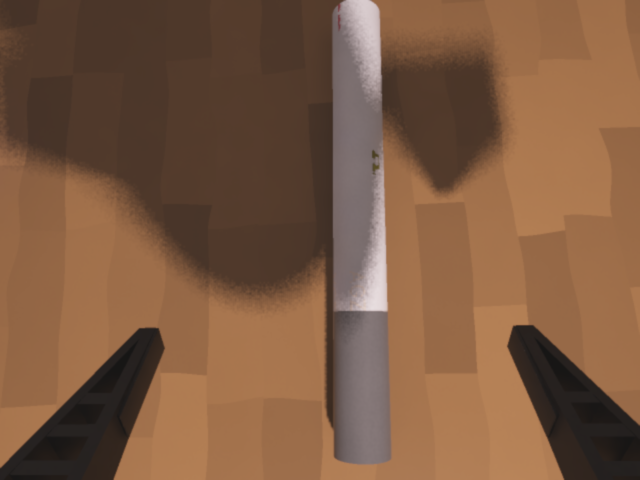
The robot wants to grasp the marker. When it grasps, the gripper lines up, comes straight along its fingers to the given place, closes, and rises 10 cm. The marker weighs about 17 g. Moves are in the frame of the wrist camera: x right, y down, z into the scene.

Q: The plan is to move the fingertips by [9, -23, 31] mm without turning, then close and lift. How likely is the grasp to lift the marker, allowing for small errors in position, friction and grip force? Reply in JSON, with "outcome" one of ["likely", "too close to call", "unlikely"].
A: {"outcome": "too close to call"}
